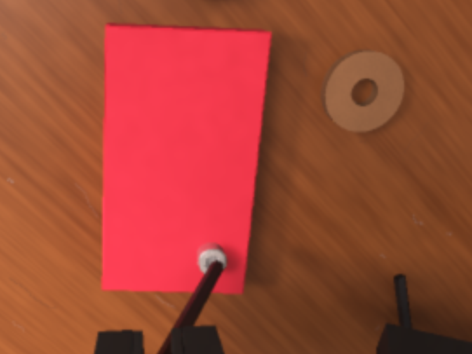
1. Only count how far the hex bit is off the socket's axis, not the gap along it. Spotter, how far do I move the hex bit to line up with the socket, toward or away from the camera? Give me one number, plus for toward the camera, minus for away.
-2.1 mm
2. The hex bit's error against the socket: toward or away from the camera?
Toward
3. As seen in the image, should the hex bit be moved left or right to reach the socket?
Left
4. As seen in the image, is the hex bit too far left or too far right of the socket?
Too far right
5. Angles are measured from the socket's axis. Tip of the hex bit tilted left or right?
Right
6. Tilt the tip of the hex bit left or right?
Left
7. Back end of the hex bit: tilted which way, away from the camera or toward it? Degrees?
Toward the camera, 6°
